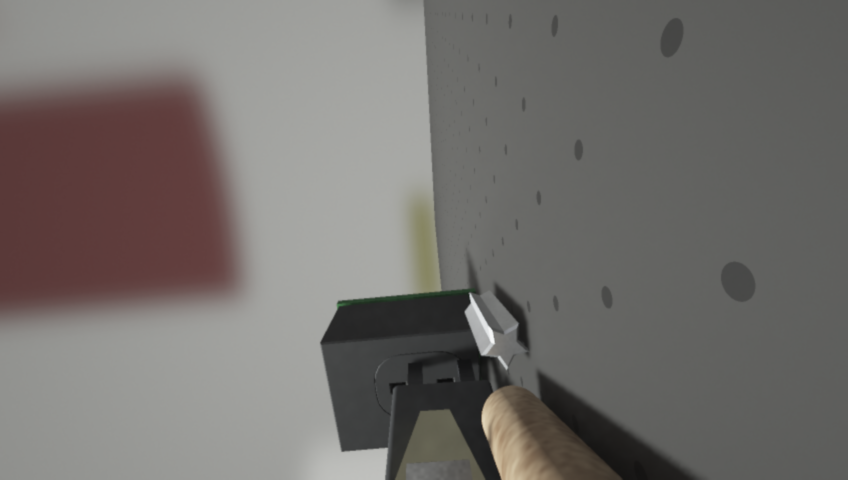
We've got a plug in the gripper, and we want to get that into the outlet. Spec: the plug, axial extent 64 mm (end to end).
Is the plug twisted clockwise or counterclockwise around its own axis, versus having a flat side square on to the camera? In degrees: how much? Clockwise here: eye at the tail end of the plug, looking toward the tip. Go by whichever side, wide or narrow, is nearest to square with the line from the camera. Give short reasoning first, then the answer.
Across its tip, its midline runs from [408, 365] to [470, 362]
Square to the camera, that would run from [408, 366] to [470, 361]
So it's rolled about 2° clockwise
So: 2 degrees clockwise
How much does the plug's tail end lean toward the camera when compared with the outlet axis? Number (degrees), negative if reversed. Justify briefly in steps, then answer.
If it were straight, the plug would be seen about 34° from end-on
It's seen about 37° from end-on
Its tail end leans 37 - 34 = 3° away from the camera, so its tip points toward the camera
So: -3
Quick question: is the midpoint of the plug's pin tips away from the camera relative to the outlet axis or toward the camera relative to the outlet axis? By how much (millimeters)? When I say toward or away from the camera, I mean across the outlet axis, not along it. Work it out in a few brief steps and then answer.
Tip at [439, 364], outlet at [422, 385]
Gap along the axis ≈ 0.4 mm
Pushed straight in, it lands at [439, 363]
Its miss has a component of 21.9 px toward the camera
Scale that way ≈ 1.89 px/mm
Offset = 21.9 / 1.89 = 11.6 mm
So: 11.6 mm toward
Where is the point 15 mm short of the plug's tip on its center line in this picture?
[441, 386]
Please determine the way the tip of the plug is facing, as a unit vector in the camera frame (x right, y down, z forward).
[-0.03, -0.31, 0.95]
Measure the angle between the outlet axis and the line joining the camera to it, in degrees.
37
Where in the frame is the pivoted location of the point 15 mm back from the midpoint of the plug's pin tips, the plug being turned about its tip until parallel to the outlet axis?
[441, 385]
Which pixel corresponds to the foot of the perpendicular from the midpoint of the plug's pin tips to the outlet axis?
[422, 386]
